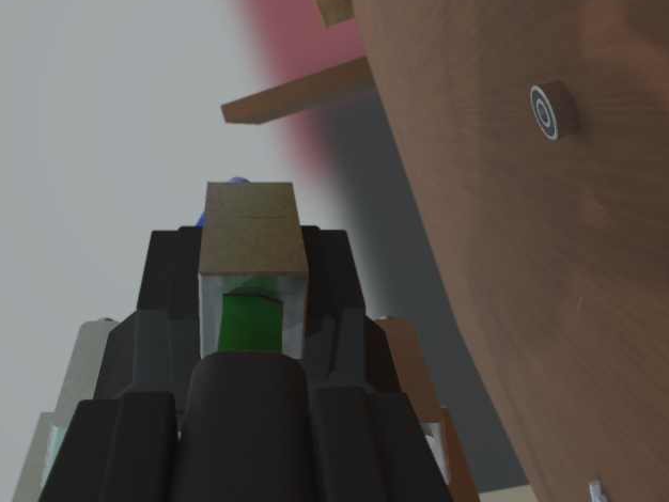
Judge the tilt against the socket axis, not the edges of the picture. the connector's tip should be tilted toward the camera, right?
yes

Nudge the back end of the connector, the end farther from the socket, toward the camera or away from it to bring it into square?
Away from it

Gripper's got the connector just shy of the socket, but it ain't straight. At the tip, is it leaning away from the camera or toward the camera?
Away

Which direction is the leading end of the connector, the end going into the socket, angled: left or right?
right

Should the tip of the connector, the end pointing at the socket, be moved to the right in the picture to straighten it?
No

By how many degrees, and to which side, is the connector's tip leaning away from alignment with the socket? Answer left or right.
3 degrees, right
